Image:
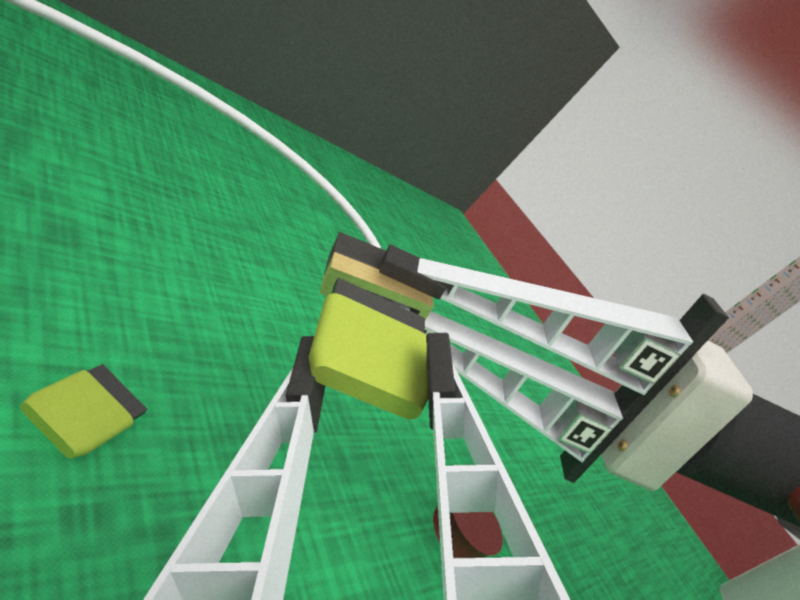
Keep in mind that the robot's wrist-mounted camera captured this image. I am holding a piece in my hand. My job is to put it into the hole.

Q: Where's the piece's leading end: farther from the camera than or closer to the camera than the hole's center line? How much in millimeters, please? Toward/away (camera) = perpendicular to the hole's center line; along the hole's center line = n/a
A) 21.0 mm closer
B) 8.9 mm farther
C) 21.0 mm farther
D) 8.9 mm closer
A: D

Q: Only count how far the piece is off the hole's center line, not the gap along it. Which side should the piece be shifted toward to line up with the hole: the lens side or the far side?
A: the far side
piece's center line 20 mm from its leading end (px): [375, 337]

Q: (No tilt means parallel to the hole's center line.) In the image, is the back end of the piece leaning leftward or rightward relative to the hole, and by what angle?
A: Leftward, 2°

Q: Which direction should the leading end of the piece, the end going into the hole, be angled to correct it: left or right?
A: left

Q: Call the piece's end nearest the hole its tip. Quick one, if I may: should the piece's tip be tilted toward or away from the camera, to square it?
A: Away

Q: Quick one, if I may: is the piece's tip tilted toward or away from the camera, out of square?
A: Toward

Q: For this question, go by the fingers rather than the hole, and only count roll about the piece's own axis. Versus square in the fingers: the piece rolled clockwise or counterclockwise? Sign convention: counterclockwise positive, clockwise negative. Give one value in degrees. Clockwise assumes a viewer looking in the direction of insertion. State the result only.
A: -31
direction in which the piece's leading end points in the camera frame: [0.04, -0.56, 0.82]
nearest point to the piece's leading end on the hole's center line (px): [375, 322]
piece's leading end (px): [379, 302]
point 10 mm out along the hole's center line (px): [375, 314]
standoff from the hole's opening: 15.2 mm
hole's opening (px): [376, 300]

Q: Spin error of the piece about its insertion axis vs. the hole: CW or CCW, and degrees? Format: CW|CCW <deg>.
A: CW 4

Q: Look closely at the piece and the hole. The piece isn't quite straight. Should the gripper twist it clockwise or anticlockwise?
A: anticlockwise
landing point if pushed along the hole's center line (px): [381, 280]
